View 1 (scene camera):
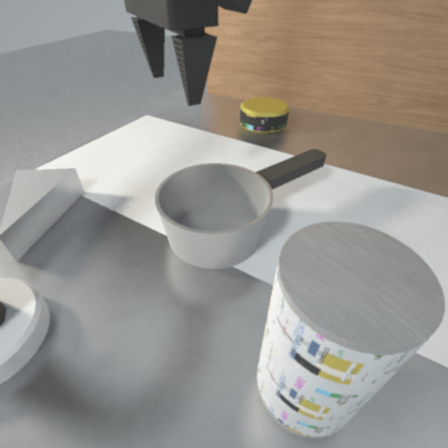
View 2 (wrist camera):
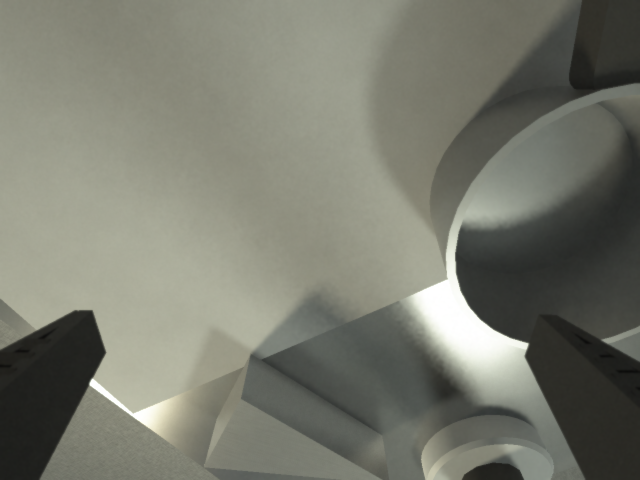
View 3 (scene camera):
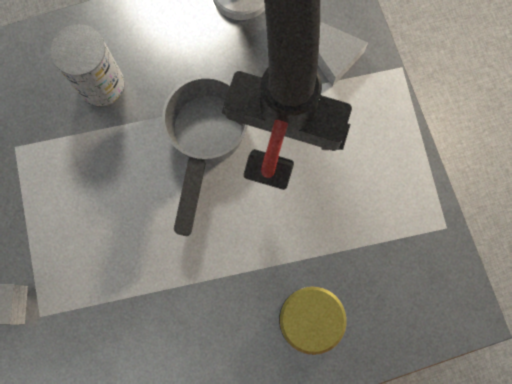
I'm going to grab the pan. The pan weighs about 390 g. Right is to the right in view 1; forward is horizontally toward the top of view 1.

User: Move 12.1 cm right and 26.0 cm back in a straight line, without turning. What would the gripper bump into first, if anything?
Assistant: The can
